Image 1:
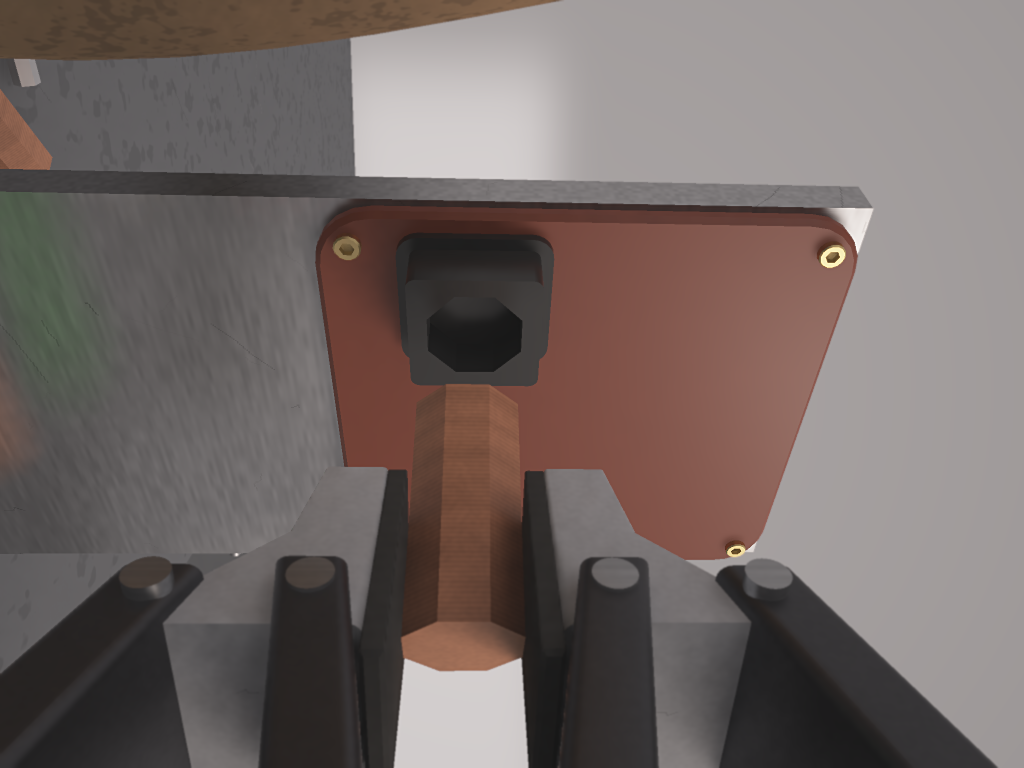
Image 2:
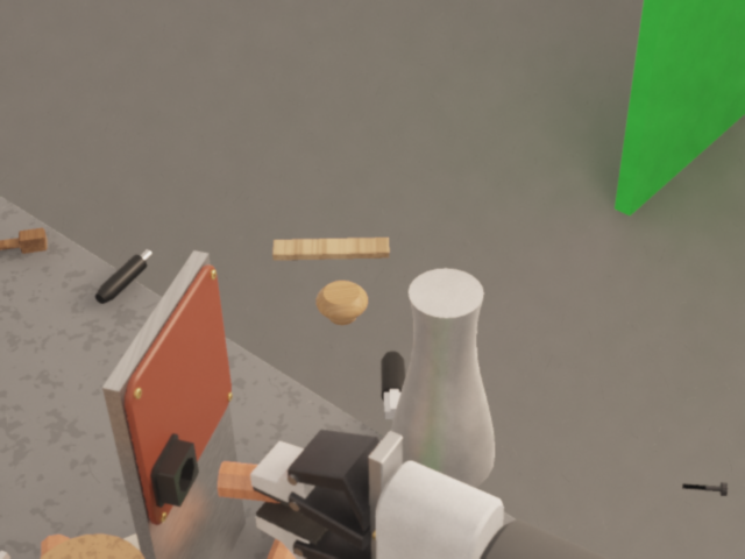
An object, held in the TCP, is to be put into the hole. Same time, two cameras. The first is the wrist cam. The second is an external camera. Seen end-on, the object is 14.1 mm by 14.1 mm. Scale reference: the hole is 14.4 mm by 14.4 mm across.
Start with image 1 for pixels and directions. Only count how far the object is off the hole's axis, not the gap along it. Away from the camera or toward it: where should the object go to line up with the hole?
Toward it
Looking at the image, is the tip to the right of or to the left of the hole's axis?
left
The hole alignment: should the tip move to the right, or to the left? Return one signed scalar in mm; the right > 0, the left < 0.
0.9
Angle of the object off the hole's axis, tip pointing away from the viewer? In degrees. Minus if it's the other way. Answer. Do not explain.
-9
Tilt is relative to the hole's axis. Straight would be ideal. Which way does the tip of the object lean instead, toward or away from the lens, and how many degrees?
Toward the lens, 9°
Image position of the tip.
(467, 416)
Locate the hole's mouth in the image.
(474, 336)
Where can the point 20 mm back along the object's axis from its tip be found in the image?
(465, 540)
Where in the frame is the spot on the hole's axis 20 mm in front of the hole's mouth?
(473, 427)
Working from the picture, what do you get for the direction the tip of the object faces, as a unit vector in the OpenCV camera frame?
[-0.03, -0.77, 0.64]
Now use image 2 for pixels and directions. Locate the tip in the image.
(222, 478)
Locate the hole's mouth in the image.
(186, 474)
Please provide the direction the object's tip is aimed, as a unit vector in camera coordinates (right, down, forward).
[-0.99, -0.08, 0.13]
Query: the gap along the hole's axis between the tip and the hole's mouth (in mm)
14.7
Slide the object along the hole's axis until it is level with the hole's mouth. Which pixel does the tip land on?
(189, 471)
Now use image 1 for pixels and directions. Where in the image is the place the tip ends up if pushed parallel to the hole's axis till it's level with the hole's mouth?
(468, 350)
